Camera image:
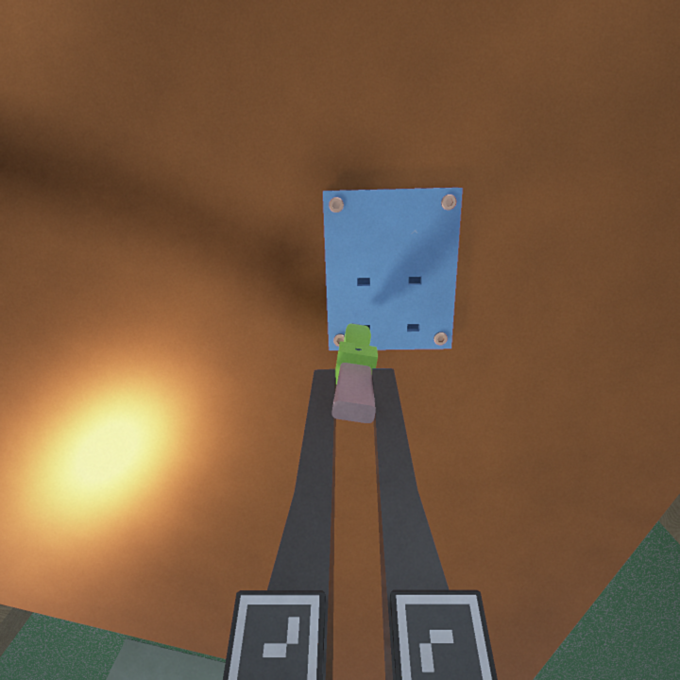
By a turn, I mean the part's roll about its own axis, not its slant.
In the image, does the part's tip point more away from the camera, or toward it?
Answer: away
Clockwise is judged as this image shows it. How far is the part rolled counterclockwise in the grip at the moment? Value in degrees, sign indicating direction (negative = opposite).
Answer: -10
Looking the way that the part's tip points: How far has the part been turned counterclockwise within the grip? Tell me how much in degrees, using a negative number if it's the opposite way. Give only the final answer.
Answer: -10
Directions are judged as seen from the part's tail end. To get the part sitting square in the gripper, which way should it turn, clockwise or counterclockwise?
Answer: counterclockwise
